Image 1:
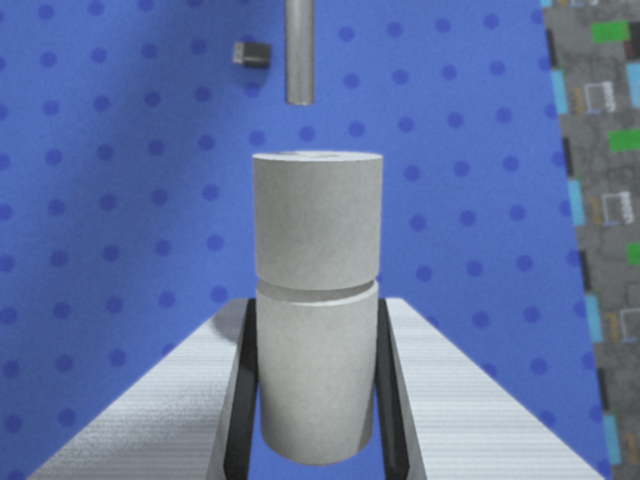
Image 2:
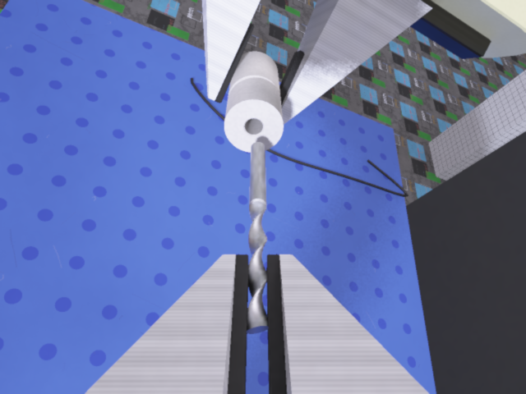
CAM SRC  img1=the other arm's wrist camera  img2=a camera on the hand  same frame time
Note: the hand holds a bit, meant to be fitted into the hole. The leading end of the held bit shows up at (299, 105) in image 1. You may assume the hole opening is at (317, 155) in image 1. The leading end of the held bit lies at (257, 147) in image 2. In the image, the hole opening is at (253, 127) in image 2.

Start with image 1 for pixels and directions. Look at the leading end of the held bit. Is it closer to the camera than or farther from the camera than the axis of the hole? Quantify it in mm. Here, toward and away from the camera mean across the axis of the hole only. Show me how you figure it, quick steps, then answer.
Image 1: leading end at (299, 105), hole at (317, 155)
Image 2: leading end at (257, 147), hole at (253, 127)
Let g be the gap along the axis, d the offset away from image 1's camera, and s the offset to the right in image 1
s ≈ -2.0 mm
In image 1 it looks 5.6 mm out along the axis: 1.0 g + 0.07 d = 5.6
In image 2 it looks 4.8 mm out along the axis: 0.47 g + 0.8 d - 0.37 s = 4.8
Solving: g = 5.5 mm, d = 1.9 mm
Answer: Farther, 1.9 mm

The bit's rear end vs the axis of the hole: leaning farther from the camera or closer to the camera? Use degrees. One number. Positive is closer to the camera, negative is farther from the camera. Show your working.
Leading end at (299, 105)
10 mm back along its center line: (299, 10)
If it were straight, that would be at (299, 10)
The difference has a component of 0.0 px farther from the camera
At about 2.01 px/mm, that's 0.0 / 2.01 = 0.0 mm
Its rear end leans asin(0.0 / 10) = 0° that way
Answer: 0
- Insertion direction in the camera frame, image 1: [0.00, 0.97, 0.24]
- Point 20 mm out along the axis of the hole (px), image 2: (252, 172)
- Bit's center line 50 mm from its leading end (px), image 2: (257, 328)
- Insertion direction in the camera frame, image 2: [-0.01, -0.62, 0.79]
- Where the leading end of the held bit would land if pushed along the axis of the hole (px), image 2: (258, 135)
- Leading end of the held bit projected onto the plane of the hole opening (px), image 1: (300, 154)

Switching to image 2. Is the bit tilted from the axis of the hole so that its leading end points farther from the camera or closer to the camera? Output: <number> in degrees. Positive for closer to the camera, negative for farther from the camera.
0
